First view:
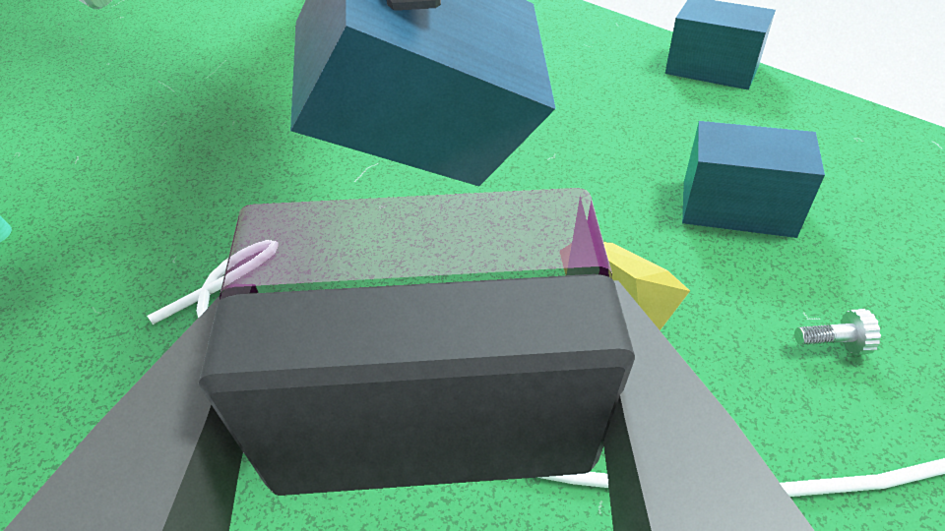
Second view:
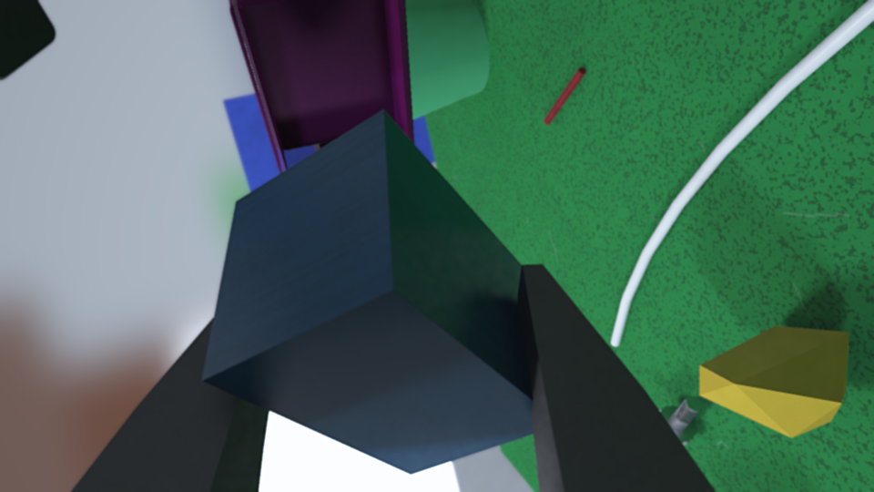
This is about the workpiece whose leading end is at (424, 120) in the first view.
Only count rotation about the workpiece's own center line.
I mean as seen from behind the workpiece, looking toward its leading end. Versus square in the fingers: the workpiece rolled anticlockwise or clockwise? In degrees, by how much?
anticlockwise, 31°
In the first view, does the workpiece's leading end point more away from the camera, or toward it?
toward
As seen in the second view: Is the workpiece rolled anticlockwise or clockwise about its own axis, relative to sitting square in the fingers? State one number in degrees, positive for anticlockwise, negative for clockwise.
31
